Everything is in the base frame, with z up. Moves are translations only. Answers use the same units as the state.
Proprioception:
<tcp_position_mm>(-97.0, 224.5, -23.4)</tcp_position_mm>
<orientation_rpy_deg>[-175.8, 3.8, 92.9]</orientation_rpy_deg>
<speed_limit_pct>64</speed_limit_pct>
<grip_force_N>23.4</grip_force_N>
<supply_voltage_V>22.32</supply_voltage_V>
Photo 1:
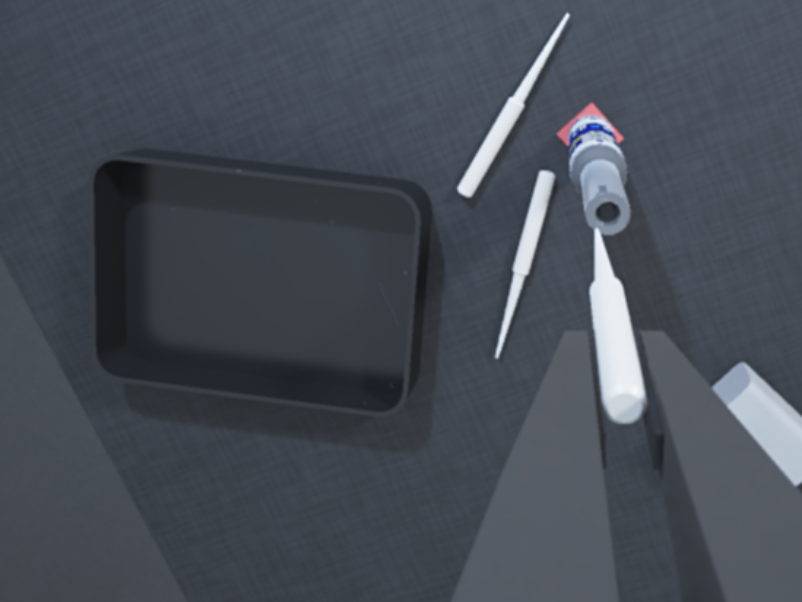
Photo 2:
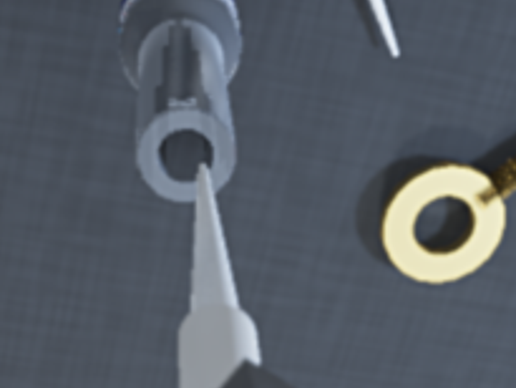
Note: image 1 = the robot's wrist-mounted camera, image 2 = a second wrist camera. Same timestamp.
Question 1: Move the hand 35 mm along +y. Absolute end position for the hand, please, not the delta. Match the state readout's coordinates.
(-97.0, 259.5, -23.4)
